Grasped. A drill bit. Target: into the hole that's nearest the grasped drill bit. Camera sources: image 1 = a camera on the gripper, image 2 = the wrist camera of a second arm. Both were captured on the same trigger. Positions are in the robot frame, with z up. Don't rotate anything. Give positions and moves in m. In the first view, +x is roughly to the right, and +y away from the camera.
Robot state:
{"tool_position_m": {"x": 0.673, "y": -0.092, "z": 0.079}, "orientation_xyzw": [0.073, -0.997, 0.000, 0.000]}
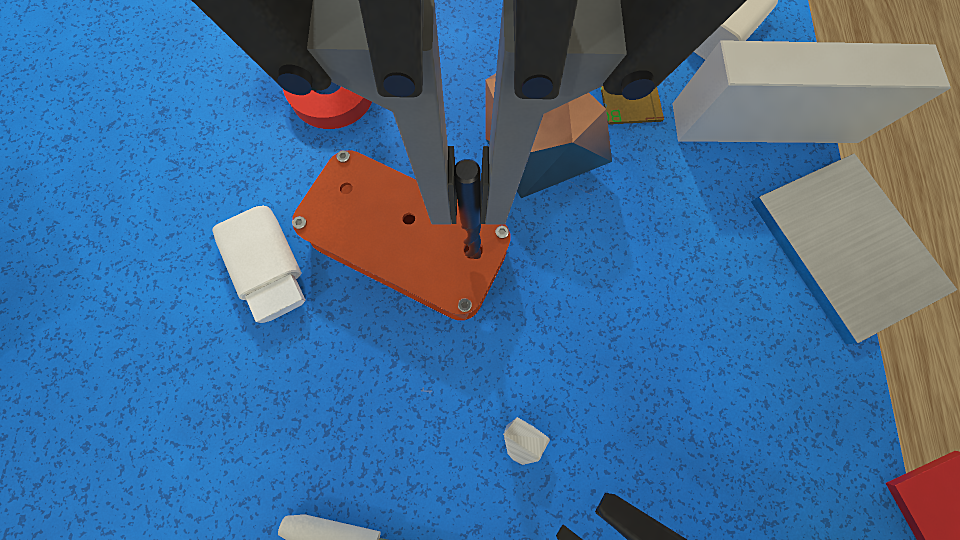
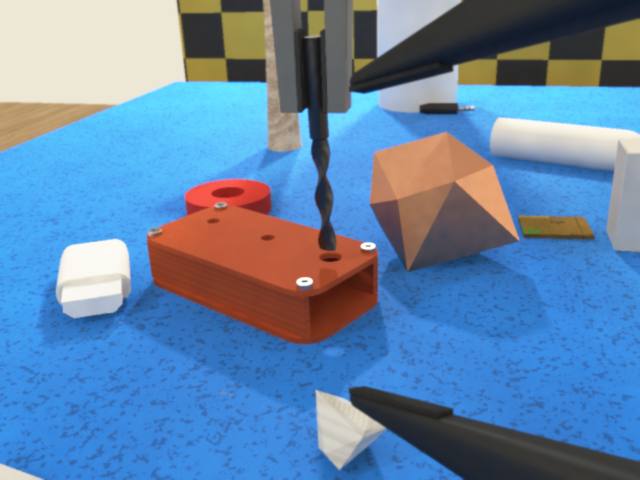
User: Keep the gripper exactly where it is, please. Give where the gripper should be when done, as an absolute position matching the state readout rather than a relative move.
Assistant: {"x": 0.673, "y": -0.092, "z": 0.079}
